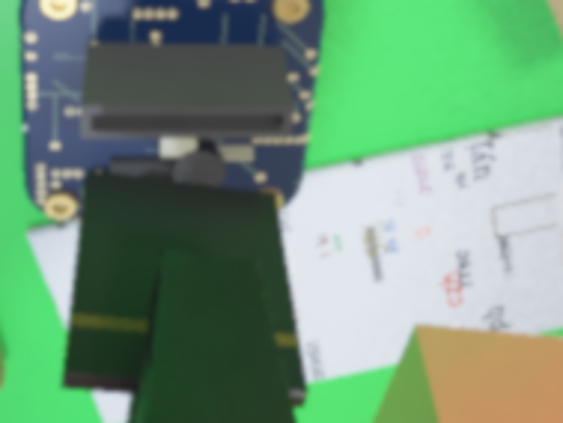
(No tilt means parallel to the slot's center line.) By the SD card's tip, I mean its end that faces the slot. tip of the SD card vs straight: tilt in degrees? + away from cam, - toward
+6°

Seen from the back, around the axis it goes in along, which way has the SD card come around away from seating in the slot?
Clockwise

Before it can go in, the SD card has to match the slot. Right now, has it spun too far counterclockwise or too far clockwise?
clockwise

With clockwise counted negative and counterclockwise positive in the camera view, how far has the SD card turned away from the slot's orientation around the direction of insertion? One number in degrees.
-9°

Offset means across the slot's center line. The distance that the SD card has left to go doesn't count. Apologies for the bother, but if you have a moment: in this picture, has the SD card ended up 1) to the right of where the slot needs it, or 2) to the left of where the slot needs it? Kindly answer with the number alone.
2

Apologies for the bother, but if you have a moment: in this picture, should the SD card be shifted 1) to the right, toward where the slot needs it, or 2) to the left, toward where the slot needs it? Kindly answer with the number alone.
1

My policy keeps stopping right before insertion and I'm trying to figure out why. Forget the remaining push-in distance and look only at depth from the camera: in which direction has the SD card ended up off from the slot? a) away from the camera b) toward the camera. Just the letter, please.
a
